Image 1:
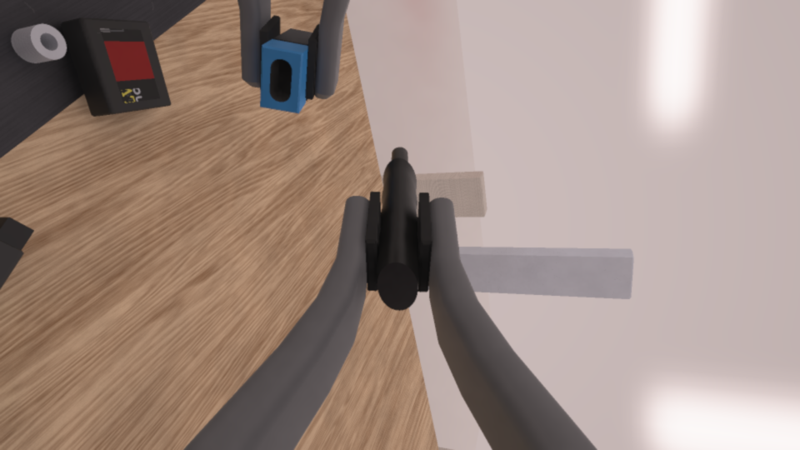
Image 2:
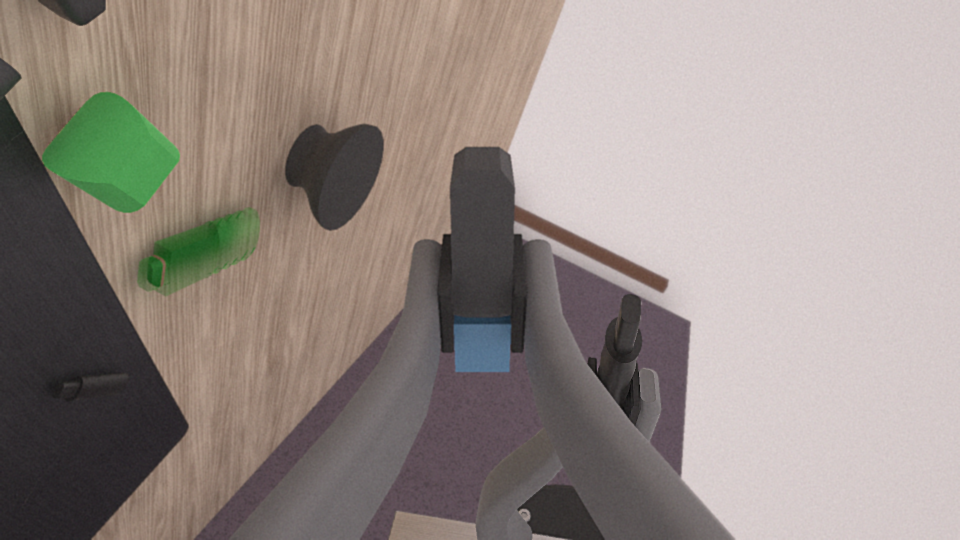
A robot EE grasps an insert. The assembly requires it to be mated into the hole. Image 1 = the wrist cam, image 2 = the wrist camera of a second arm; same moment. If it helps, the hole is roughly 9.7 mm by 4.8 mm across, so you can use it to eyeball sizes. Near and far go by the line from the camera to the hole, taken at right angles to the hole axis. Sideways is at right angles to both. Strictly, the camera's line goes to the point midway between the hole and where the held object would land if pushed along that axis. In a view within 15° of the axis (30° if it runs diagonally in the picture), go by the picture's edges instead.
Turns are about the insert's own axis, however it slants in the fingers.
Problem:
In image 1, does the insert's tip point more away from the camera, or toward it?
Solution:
away

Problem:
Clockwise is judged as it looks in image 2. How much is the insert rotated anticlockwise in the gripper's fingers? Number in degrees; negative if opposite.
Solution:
-4

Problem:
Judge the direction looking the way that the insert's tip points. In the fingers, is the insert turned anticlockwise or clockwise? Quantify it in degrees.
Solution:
4° anticlockwise
